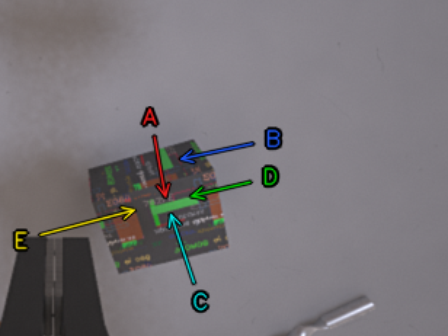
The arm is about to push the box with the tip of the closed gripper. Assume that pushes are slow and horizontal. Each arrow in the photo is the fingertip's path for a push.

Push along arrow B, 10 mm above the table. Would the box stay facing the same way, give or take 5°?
No.
